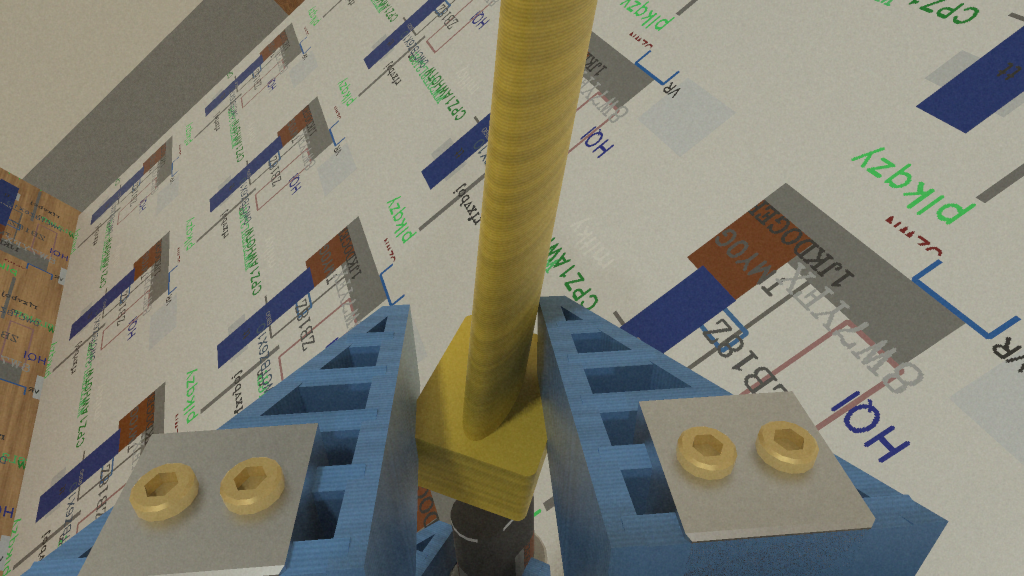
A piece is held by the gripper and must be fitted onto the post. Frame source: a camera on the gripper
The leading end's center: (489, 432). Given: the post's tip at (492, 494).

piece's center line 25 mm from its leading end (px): (503, 336)
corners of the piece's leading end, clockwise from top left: (463, 359), (567, 392), (523, 524), (398, 479)
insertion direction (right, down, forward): [0.04, 0.82, 0.57]
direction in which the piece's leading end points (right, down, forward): [-0.11, 0.77, 0.63]
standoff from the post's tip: 25.6 mm
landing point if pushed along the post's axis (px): (495, 514)
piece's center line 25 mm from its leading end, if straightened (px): (482, 329)
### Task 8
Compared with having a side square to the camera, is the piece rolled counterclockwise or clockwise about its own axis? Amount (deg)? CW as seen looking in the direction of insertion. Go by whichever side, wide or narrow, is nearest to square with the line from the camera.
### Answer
12° clockwise
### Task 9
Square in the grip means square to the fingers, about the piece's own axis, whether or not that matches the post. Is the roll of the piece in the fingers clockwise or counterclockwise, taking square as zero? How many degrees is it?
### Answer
23° clockwise
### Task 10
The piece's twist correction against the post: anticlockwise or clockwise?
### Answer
The twist correction is clockwise.
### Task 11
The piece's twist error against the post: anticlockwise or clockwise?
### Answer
The twist error is anticlockwise.
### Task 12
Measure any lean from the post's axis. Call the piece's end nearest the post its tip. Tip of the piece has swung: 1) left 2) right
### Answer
1
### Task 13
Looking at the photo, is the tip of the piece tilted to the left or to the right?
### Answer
To the left.
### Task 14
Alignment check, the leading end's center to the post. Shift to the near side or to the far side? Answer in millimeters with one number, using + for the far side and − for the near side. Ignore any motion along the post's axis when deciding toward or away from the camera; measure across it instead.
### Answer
5.2
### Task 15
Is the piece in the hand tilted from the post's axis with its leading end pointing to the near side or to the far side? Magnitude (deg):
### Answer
5° to the far side
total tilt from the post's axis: 9°
